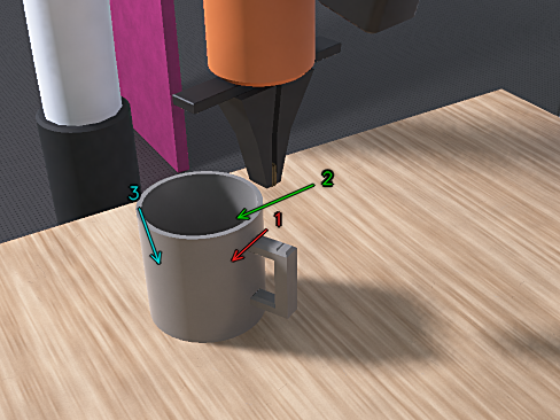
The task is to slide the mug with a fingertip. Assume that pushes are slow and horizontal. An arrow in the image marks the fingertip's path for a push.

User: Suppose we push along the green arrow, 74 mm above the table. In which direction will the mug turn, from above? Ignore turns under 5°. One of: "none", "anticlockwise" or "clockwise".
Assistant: clockwise
